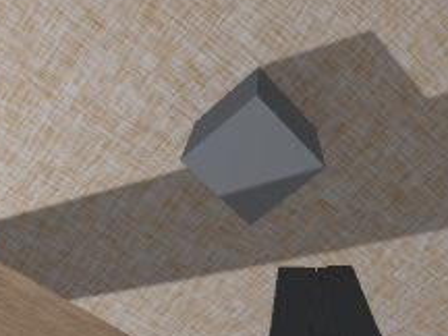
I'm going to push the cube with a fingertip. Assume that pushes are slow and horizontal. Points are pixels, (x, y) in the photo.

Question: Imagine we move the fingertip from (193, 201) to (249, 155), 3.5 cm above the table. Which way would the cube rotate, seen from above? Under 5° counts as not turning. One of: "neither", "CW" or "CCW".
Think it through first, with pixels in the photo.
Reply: In the photo, it goes mostly right.
The center of mass is at (254, 143). Projected to the push's height, it's at (254, 151).
The push's line passes through the center of mass.
Pushing right, through the center of mass, slides it with almost no turn.
Answer: neither
